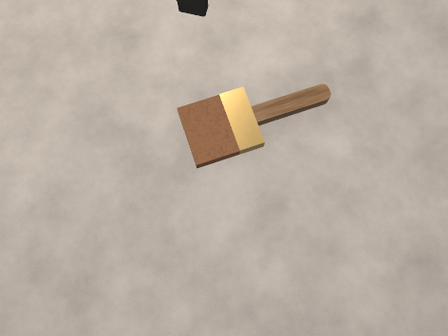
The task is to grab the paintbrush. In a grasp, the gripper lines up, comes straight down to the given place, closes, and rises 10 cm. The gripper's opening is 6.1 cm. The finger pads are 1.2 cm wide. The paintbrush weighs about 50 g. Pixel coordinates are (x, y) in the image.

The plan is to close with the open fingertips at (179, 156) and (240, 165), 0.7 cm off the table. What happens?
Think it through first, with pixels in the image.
Way in: clear.
The fingers overlap it by 0.5 cm from their tips.
They meet a corner or a slope.
That's too steep for friction to hold.
Answer: It slips out as the fingers close.
